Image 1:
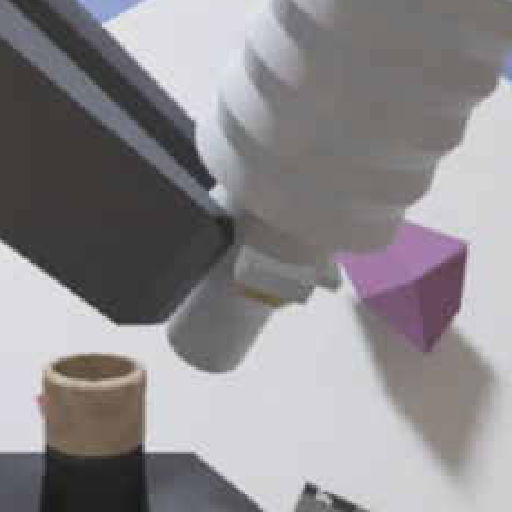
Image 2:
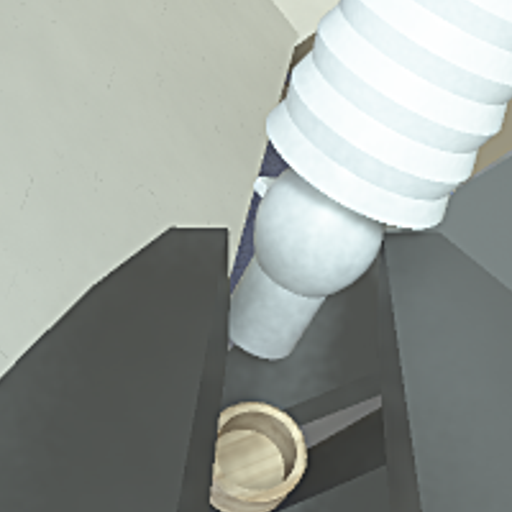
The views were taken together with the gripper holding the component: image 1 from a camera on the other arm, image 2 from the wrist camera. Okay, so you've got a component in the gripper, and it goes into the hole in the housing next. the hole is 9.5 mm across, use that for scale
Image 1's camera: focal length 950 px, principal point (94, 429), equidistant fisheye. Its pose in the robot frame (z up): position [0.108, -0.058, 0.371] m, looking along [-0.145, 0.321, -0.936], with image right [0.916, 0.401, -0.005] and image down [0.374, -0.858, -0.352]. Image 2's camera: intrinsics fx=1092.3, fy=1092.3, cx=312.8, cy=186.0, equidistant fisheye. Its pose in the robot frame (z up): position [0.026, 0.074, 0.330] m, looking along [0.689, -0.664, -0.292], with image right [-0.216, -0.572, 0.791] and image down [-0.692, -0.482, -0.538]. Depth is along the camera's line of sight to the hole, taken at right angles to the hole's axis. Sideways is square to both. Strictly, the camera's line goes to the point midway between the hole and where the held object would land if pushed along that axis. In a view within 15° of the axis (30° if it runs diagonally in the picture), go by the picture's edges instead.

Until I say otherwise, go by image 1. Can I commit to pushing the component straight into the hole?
No. Tilt the component's tail end 19 degrees to the left and 28 degrees further from the camera, pivoting on its tip. Move the component 12.1 mm to the left and 4.0 mm further from the camera. Then push it straight in.
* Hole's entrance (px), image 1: (94, 367)
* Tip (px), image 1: (204, 342)
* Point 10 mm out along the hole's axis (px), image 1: (94, 281)
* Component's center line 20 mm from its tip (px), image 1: (283, 205)
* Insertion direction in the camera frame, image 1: [0.00, 0.92, 0.38]
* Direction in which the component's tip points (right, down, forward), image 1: [-0.30, 0.59, 0.75]
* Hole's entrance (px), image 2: (256, 450)
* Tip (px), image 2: (256, 332)
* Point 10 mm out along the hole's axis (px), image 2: (272, 424)
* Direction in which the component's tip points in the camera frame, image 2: [-0.46, 0.79, 0.41]
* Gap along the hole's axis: 4.5 mm
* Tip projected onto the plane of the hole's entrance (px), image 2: (249, 346)
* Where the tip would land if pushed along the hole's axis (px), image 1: (202, 381)
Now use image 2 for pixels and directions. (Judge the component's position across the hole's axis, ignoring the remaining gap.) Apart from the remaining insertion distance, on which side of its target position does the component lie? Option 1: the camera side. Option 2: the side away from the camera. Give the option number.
2
